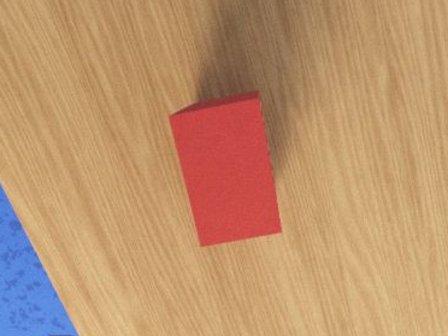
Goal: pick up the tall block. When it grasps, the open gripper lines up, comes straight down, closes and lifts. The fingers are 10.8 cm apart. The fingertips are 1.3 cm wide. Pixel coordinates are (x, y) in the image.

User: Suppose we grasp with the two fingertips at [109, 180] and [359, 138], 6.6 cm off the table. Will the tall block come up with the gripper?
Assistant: Yes
